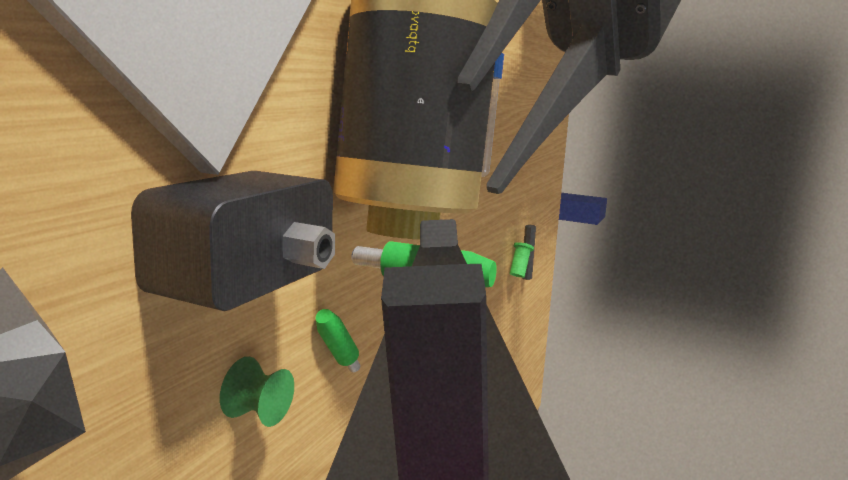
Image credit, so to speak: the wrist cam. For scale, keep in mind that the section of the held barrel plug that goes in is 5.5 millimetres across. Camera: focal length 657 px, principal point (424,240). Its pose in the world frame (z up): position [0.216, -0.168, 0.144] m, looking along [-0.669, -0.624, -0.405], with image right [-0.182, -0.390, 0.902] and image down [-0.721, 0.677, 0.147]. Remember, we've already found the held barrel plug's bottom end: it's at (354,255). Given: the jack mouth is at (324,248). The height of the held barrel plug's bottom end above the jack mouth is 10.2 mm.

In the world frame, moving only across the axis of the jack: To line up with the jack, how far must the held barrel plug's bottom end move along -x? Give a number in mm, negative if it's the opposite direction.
-0.6
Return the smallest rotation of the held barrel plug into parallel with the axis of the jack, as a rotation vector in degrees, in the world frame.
[-3, 0, 0]
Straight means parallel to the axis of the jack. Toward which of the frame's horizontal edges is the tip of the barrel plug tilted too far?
Toward the bottom edge
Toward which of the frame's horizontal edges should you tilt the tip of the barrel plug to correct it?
Toward the top edge
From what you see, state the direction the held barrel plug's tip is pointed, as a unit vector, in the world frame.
[0.00, 0.05, -1.00]
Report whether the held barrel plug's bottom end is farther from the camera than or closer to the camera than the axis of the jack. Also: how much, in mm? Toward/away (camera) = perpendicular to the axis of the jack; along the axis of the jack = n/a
0.5 mm farther
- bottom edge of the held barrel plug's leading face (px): (353,261)
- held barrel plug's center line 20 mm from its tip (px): (417,263)
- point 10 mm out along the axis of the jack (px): (353,253)
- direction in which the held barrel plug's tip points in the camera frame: [-0.92, -0.11, 0.37]
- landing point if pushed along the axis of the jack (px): (325,249)
